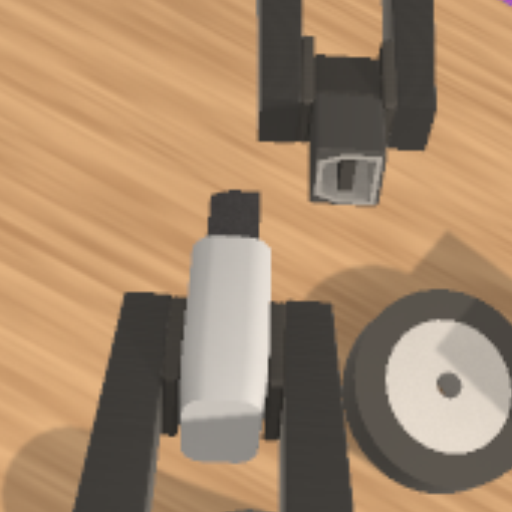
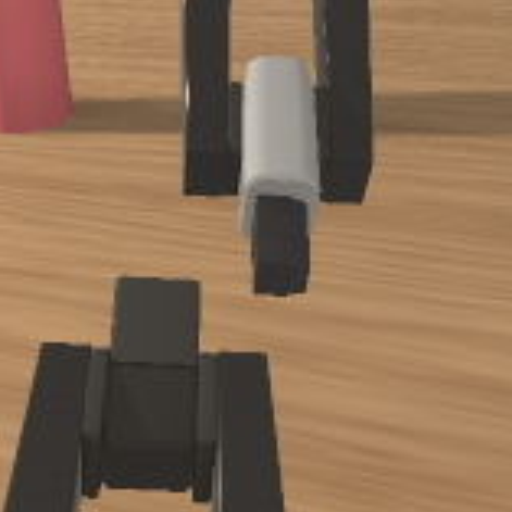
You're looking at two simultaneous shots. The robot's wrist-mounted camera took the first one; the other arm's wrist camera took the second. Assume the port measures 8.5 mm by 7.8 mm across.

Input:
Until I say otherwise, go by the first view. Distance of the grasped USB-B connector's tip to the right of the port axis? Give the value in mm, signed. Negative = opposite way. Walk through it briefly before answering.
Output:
Tip at [234, 208], port at [347, 179]
Gap along the axis ≈ 5.9 mm
Pushed straight in, it lands at [236, 180]
Its miss has a component of 110.9 px to the left
Scale that way ≈ 6.58 px/mm
Offset = 110.9 / 6.58 = 16.9 mm
Answer: -16.9
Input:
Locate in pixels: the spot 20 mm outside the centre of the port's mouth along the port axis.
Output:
[352, 281]
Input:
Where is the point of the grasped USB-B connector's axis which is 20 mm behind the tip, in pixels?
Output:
[227, 315]
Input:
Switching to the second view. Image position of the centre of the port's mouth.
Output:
[157, 302]
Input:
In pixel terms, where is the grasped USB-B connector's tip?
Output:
[281, 279]
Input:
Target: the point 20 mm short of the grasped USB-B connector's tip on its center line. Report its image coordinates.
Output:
[277, 170]
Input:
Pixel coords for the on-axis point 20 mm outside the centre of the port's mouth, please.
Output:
[163, 188]
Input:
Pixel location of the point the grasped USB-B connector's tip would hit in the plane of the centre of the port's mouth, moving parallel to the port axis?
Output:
[282, 315]
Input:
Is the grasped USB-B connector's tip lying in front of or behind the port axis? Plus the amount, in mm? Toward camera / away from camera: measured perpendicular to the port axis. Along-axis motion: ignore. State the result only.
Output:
2.6 mm behind
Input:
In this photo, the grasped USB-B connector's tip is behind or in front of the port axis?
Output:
Behind
